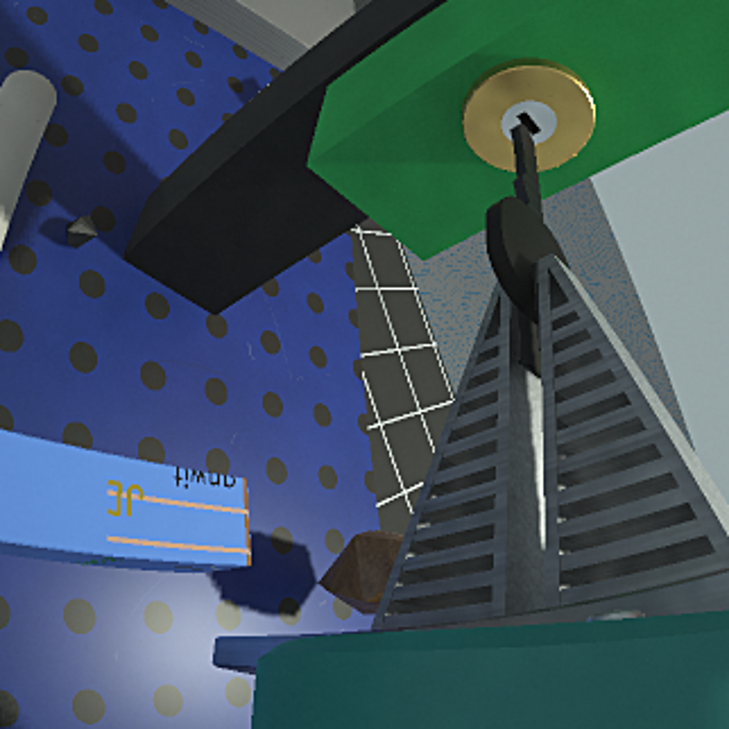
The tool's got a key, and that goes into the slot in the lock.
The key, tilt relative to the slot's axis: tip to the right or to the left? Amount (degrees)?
Right, 1 deg

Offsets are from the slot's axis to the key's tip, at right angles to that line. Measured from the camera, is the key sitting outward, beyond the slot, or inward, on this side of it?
Inward

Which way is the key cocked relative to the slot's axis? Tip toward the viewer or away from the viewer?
Away

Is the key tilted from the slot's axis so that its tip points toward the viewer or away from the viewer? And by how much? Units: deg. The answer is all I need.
Away, 3 deg

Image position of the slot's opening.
(529, 123)

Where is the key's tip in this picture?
(520, 127)

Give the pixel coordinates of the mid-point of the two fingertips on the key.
(535, 278)

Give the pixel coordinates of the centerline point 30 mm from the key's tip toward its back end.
(529, 220)

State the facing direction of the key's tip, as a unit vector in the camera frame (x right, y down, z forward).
[0.00, -0.78, 0.62]

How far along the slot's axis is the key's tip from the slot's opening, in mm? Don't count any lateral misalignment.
6.6 mm

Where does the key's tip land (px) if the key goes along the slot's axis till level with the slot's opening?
(517, 110)

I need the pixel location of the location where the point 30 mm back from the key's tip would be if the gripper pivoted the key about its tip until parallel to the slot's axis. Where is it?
(533, 225)
